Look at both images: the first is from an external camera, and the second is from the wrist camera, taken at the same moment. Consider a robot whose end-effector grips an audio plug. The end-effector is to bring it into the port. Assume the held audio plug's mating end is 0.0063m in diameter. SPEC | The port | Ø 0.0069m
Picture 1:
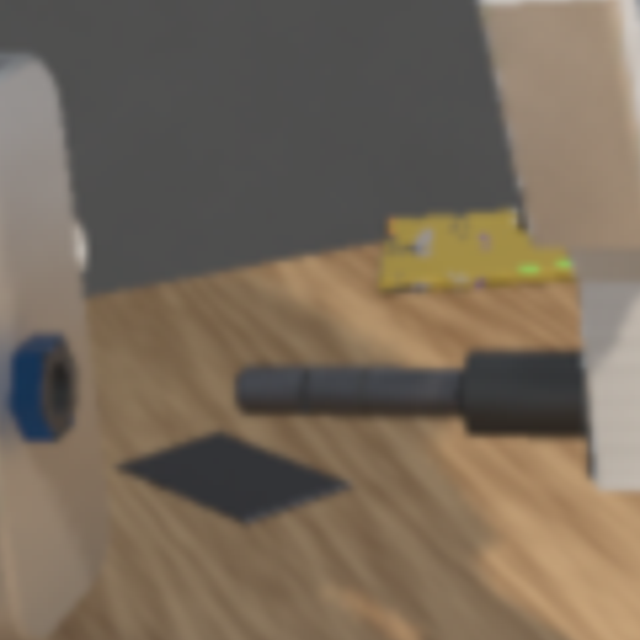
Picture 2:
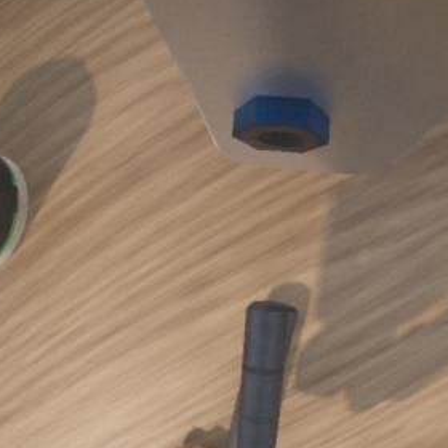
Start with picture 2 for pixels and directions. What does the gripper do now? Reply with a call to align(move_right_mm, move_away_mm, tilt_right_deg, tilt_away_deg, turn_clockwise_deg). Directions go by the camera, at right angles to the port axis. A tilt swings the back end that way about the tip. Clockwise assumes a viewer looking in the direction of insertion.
align(-0.1, -0.1, 0, 0, 0)
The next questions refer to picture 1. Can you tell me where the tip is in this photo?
[239, 390]
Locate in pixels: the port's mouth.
[59, 388]
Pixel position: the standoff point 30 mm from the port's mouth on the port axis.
[281, 391]
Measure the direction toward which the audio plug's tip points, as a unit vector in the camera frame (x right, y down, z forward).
[-0.94, -0.04, 0.34]
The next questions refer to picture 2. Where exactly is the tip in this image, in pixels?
[268, 302]
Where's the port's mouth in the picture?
[280, 139]
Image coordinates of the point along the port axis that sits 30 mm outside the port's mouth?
[264, 341]
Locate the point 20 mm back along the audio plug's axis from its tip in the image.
[257, 430]
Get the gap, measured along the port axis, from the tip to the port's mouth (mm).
24.3 mm
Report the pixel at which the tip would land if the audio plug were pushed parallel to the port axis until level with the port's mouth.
[281, 139]
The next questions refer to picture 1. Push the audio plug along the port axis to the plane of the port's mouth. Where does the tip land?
[59, 389]
